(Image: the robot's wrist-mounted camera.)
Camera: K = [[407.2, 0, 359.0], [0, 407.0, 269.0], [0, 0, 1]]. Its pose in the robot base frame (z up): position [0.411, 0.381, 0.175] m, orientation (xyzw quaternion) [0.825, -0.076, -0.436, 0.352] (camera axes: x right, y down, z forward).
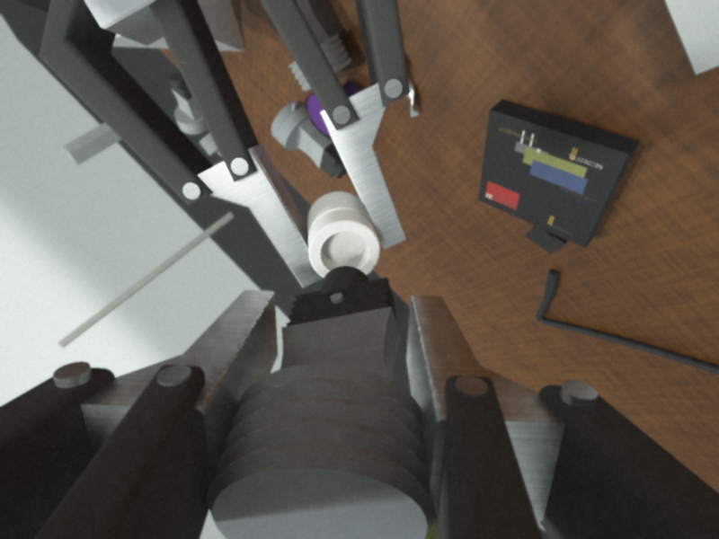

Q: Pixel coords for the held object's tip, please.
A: [346, 285]
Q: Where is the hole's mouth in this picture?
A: [345, 253]
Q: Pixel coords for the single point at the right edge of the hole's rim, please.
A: [369, 249]
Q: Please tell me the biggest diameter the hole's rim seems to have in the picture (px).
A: 50
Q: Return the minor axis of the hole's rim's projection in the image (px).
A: 43
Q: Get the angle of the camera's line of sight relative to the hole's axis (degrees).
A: 29.8
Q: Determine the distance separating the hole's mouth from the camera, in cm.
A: 11.8 cm
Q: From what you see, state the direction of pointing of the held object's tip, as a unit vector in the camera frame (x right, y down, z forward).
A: [0.04, -0.56, 0.83]
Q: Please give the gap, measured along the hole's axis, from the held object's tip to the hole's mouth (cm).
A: 0.84
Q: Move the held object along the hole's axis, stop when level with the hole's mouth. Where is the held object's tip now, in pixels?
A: [343, 269]
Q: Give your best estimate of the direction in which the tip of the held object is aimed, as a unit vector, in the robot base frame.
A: [-0.72, -0.03, -0.70]
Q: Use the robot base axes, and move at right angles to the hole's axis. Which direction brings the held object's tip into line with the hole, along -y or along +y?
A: +y
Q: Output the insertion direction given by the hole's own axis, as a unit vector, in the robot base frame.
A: [-0.82, 0.01, -0.57]
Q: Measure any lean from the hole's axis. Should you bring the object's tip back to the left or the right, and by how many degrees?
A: The left, 9.7°
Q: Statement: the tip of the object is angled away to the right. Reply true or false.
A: true
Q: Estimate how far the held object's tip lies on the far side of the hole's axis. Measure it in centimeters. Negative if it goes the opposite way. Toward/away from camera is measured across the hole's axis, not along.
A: 0.52
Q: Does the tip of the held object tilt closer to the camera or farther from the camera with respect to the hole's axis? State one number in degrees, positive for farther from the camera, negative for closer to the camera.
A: -0.9
